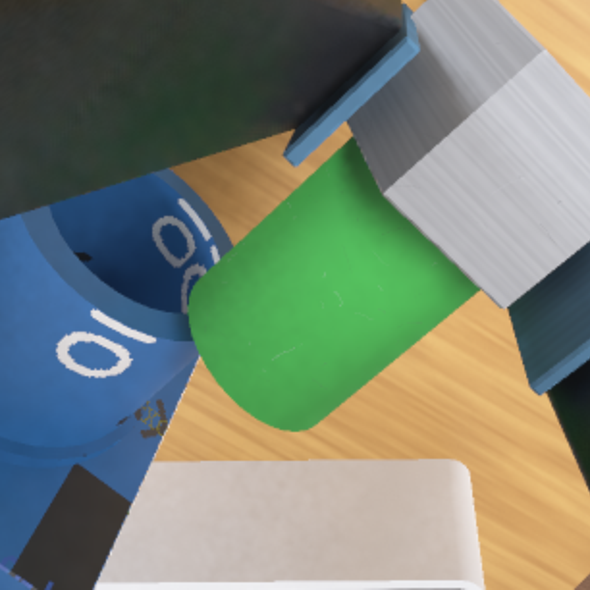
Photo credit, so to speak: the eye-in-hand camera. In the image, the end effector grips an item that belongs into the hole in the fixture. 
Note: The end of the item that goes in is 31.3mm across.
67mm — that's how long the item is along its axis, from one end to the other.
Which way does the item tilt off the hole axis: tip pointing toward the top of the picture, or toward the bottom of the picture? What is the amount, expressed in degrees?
0 degrees
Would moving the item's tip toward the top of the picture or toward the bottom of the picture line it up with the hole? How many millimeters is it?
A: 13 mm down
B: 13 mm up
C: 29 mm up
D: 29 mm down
C
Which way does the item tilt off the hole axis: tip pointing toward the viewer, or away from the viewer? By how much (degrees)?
0 degrees
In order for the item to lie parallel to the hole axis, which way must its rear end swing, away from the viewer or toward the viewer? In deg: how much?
0 degrees
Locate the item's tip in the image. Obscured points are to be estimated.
[262, 345]
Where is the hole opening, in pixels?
[142, 228]
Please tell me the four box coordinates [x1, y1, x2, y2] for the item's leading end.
[188, 270, 329, 431]
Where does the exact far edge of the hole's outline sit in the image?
[186, 201]
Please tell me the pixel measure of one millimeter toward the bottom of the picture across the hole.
5.7
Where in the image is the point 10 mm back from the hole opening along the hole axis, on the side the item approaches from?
[180, 191]
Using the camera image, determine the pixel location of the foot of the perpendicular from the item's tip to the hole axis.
[155, 215]
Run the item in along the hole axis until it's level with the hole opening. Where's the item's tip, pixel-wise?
[248, 358]
